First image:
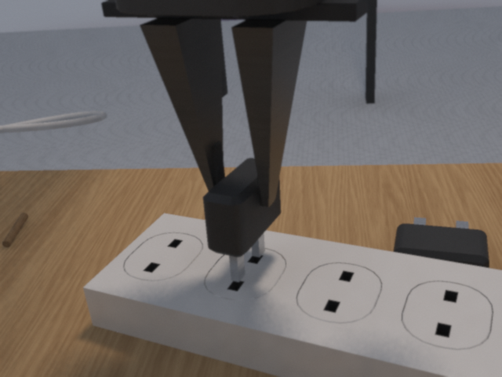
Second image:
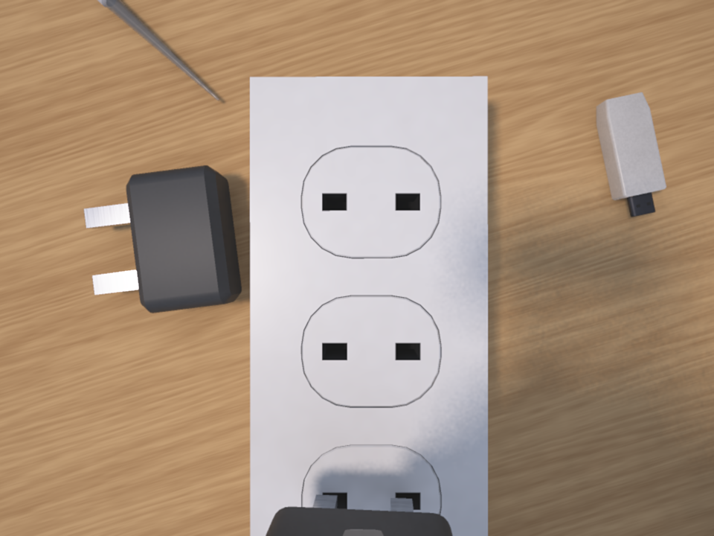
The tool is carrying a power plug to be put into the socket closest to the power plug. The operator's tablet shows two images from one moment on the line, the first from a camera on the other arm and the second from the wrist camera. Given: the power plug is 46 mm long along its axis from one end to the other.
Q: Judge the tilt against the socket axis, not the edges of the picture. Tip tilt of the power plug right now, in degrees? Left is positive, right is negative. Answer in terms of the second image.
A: -2°

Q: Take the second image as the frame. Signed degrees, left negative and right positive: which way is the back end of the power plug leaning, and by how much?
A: -2°

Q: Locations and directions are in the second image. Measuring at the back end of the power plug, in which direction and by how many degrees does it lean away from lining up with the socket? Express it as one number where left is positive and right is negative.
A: +2°

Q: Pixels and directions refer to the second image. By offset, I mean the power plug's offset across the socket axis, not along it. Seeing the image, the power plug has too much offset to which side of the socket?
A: The left

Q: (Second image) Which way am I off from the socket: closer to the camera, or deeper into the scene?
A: Closer to the camera.

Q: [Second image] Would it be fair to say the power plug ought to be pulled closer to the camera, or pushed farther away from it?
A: pushed

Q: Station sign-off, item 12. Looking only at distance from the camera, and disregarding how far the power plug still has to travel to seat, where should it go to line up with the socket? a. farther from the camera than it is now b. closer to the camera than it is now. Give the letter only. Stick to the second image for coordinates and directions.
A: a
